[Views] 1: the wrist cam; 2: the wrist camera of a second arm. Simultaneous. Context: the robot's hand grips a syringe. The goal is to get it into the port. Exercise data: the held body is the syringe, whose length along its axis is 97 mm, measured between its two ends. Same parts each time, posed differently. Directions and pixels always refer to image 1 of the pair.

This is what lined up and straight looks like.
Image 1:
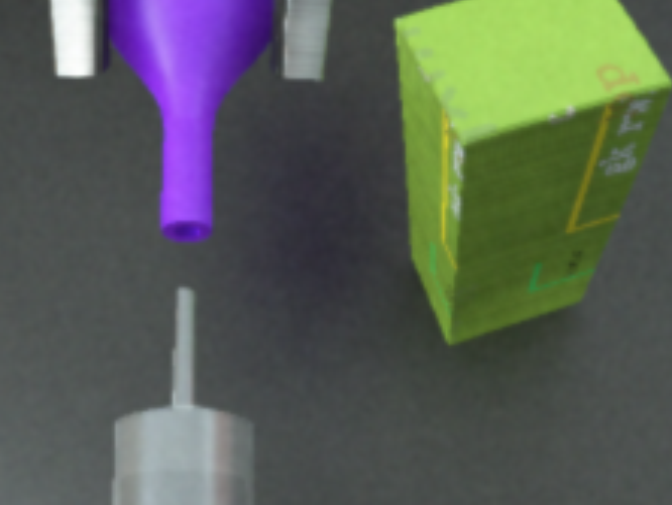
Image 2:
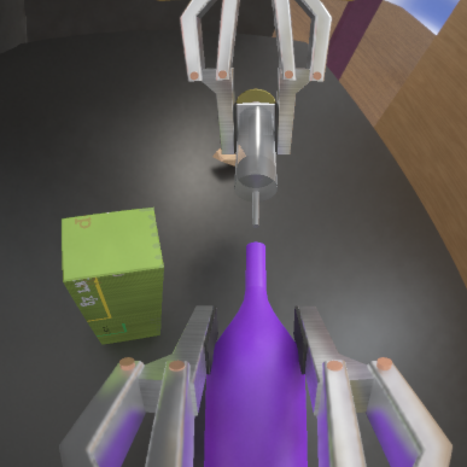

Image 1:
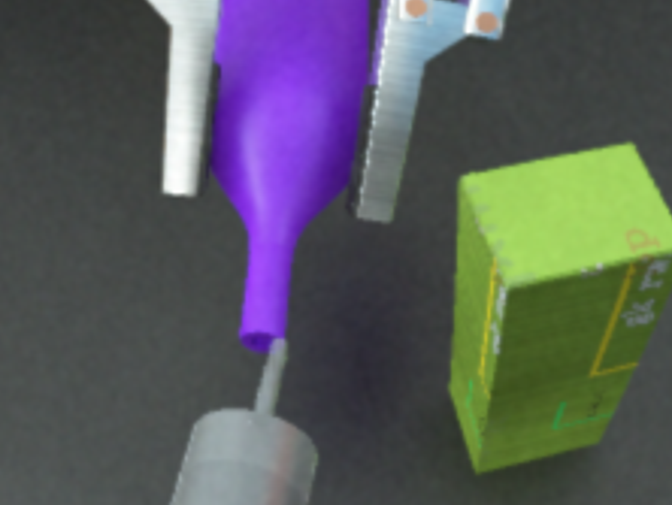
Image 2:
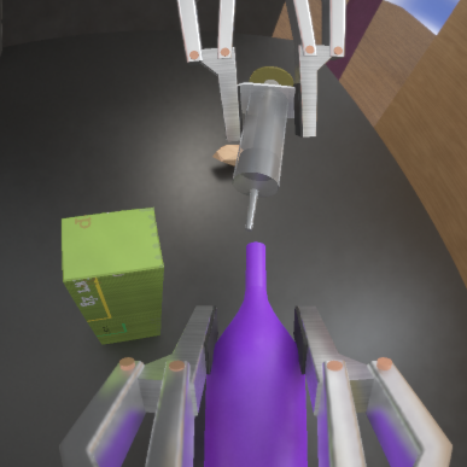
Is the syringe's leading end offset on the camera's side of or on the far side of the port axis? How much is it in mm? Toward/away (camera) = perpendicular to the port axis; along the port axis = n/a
7.9 mm to the camera's side

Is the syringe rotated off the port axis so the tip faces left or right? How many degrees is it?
7 degrees right
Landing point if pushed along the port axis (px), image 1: (282, 325)

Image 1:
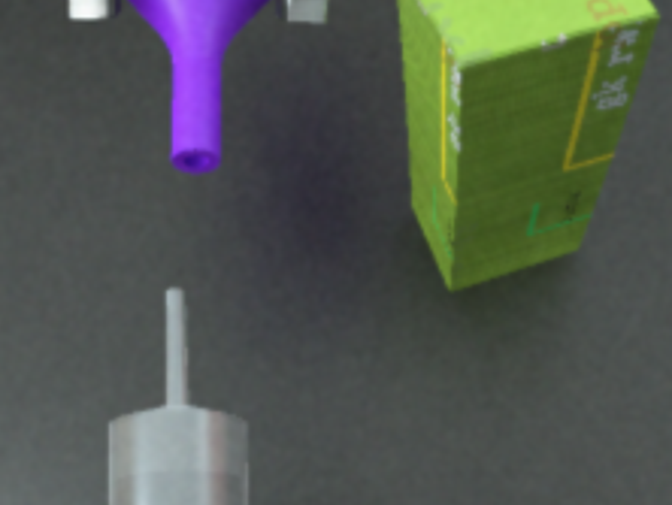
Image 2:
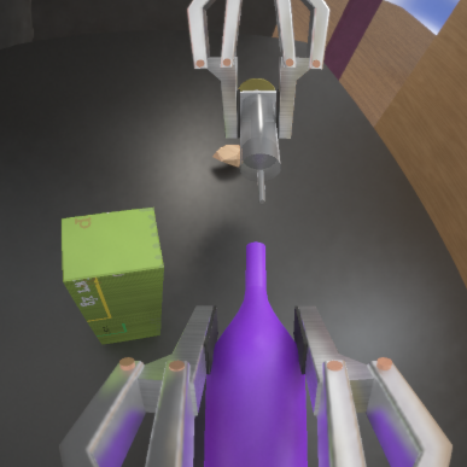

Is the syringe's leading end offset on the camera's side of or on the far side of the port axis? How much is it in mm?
0.3 mm to the camera's side

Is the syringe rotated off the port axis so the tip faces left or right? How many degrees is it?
2 degrees left
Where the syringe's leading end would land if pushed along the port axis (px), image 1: (178, 160)

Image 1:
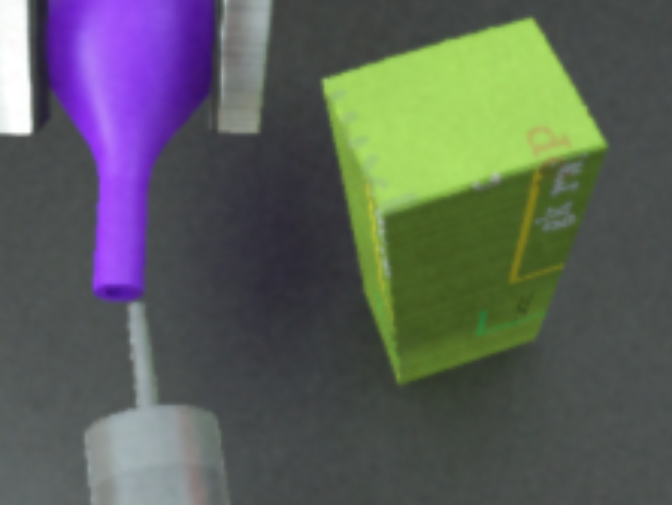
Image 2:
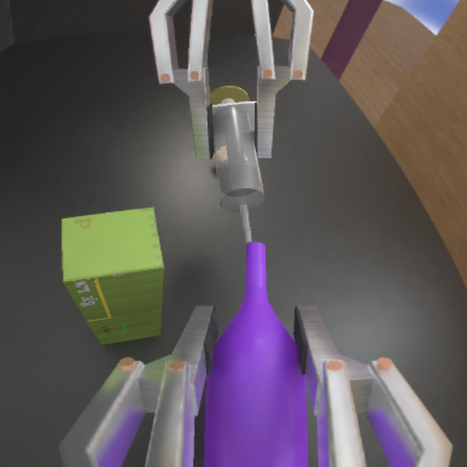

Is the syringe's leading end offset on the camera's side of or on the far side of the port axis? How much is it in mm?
0.3 mm to the far side

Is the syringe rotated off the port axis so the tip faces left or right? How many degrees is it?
8 degrees left
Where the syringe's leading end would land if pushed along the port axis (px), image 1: (136, 294)

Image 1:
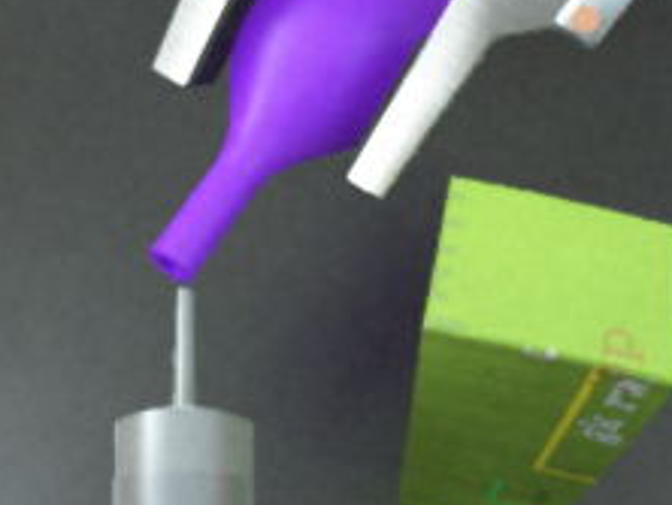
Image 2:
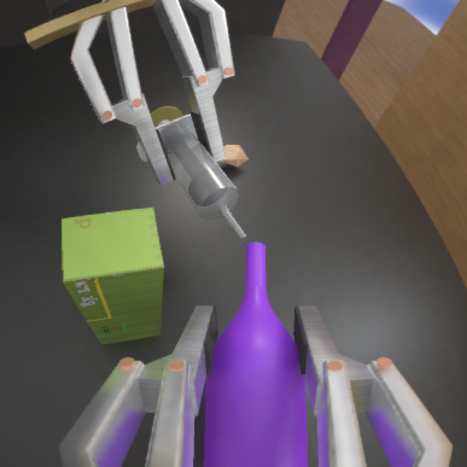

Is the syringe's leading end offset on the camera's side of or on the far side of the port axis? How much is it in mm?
3.1 mm to the camera's side

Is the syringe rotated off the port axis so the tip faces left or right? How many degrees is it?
31 degrees left
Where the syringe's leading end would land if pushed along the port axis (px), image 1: (196, 277)

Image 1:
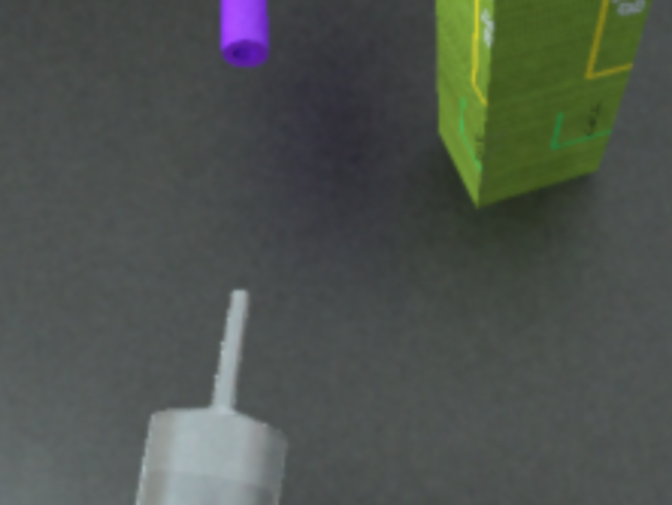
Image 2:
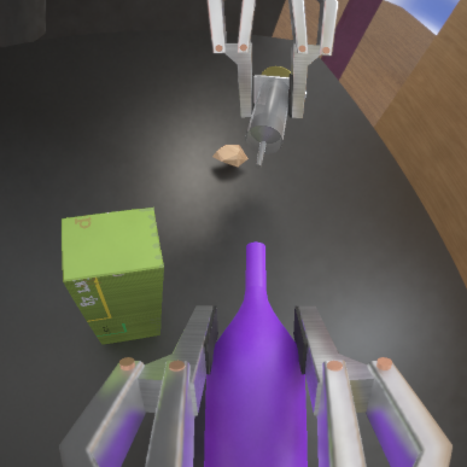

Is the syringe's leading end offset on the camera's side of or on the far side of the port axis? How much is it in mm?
0.1 mm to the camera's side

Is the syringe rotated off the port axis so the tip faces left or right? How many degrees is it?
9 degrees right
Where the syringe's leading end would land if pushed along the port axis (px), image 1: (238, 53)
